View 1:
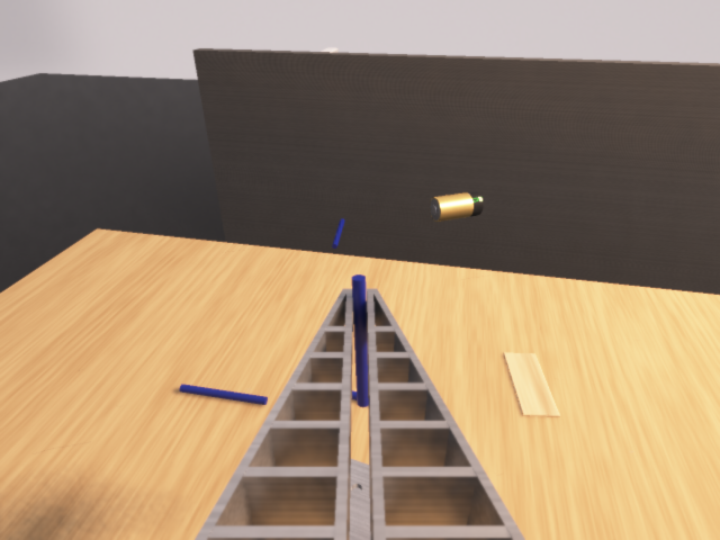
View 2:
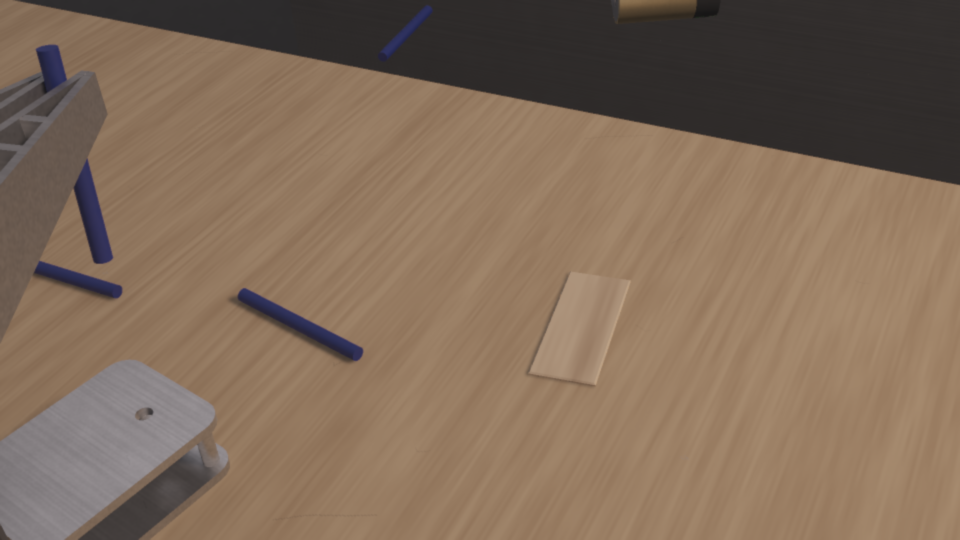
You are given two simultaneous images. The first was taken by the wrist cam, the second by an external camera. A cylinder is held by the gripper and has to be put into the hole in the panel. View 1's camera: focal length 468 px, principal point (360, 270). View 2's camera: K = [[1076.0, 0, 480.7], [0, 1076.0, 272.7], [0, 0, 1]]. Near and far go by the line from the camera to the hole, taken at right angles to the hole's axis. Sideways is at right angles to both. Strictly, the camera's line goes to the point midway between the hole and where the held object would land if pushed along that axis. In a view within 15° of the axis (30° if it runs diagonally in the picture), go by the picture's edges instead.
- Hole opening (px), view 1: (356, 488)
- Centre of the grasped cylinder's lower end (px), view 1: (363, 403)
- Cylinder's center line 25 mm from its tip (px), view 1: (361, 350)
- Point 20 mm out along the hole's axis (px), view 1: (356, 461)
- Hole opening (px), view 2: (144, 413)
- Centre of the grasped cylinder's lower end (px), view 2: (103, 259)
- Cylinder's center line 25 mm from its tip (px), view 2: (79, 169)
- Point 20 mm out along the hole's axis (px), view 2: (126, 362)
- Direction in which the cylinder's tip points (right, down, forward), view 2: [0.05, 0.86, 0.50]
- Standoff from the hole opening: 54.6 mm
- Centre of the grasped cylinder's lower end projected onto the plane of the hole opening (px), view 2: (155, 411)
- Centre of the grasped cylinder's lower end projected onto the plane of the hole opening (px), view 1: (362, 486)
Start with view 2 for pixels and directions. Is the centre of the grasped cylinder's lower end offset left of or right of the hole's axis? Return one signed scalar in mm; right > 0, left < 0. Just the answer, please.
3.0
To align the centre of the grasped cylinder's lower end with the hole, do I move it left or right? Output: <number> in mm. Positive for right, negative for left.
-3.0
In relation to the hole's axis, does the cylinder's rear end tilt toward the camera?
No
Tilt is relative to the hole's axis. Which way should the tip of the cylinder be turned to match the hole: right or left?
Right
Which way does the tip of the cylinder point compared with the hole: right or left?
Left
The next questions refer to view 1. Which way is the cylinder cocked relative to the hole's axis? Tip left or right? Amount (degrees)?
1.8° right
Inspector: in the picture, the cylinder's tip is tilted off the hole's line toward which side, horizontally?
Right
